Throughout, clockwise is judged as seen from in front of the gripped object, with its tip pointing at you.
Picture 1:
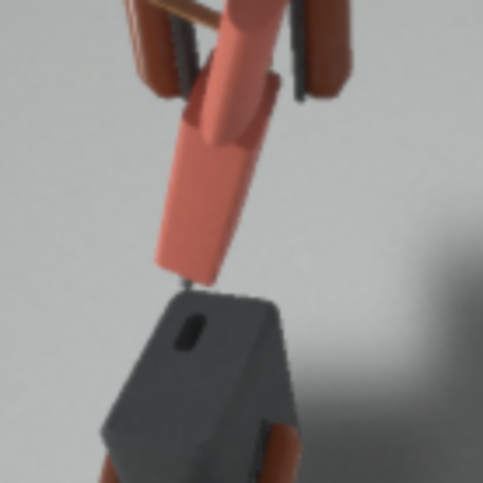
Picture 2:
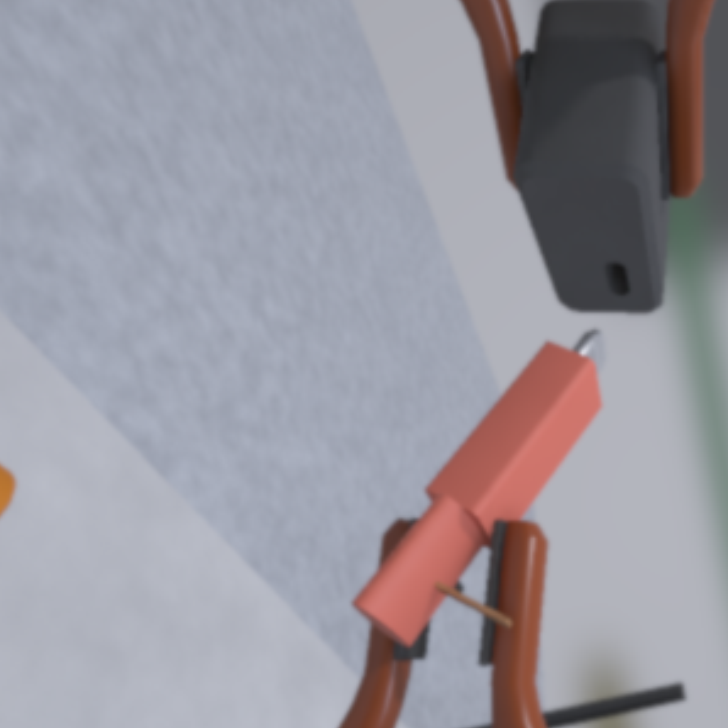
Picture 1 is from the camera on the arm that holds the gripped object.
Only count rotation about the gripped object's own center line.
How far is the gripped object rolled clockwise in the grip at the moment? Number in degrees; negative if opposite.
-13

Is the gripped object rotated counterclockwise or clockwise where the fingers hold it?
counterclockwise

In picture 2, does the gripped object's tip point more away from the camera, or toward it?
away
